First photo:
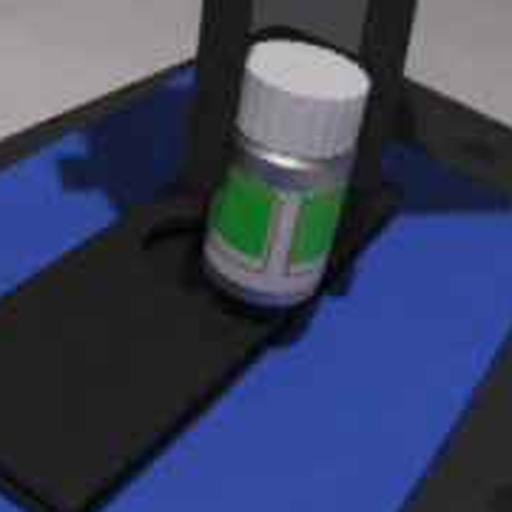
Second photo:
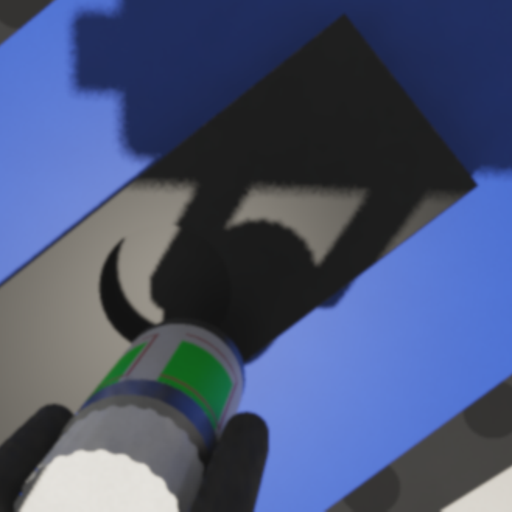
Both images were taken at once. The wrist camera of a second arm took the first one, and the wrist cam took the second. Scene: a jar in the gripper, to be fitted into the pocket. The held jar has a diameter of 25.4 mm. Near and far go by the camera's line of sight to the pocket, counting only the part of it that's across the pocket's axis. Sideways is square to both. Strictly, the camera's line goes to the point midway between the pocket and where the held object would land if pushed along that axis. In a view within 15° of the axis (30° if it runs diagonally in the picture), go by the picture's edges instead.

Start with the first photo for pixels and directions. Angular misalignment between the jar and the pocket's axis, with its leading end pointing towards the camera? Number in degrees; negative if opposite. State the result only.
0
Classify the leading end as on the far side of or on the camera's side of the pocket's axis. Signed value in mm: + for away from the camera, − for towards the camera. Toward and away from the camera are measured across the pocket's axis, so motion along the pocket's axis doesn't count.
-11.1
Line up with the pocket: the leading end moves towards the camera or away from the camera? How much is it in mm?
Away, 11.1 mm
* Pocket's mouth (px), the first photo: [205, 253]
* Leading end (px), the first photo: [259, 273]
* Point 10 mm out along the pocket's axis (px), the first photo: [212, 216]
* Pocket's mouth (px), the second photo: [164, 289]
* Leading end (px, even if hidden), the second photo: [186, 372]
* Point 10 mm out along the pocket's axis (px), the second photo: [150, 306]
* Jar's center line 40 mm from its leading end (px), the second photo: [118, 496]
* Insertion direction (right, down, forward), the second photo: [0.01, -0.09, 1.00]
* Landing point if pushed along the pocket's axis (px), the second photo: [193, 360]
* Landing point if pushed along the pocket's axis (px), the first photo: [253, 295]
